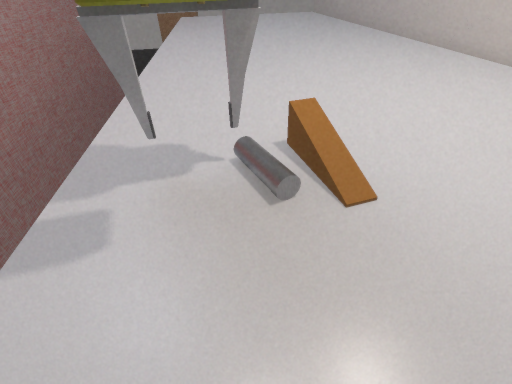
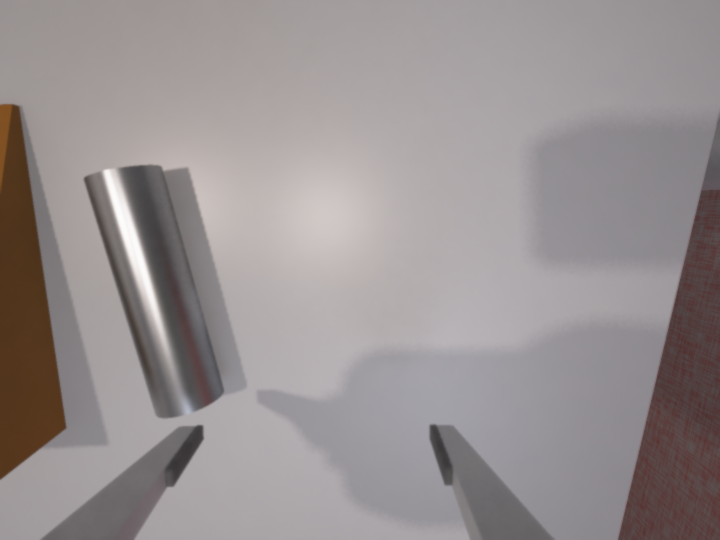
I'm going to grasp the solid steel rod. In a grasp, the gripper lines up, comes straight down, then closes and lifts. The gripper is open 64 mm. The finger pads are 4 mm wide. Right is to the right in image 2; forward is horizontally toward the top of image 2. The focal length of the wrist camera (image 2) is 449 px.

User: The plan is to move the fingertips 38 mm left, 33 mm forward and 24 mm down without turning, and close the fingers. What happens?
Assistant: It's held firmly, and lifts cleanly.

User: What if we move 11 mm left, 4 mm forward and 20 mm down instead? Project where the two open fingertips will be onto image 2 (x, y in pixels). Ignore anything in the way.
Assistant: [190, 388] and [387, 388]
